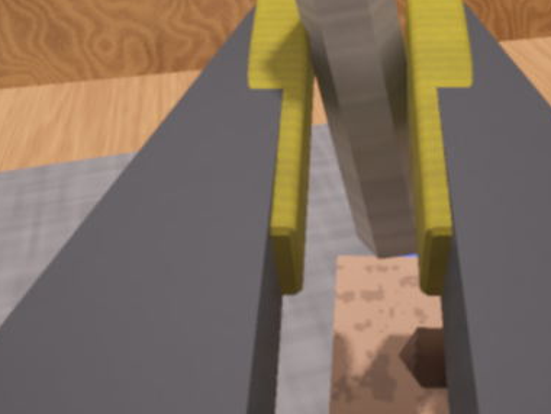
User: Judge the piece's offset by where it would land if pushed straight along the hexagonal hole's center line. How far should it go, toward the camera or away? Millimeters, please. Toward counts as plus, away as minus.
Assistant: +1.7 mm
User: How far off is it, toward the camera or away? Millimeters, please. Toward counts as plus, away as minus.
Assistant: -1.7 mm
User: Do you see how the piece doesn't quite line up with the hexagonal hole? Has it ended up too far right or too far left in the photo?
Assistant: It's ended up too far left.
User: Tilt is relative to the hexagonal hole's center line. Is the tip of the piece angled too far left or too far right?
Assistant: Too far right
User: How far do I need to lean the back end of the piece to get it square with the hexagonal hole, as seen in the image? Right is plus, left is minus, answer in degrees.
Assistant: 11.0°
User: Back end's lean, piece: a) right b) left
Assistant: b
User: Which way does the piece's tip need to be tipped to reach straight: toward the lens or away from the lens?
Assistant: Toward the lens, by 1.9°.
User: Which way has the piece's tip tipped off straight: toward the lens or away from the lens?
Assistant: Away from the lens, by 1.9°.
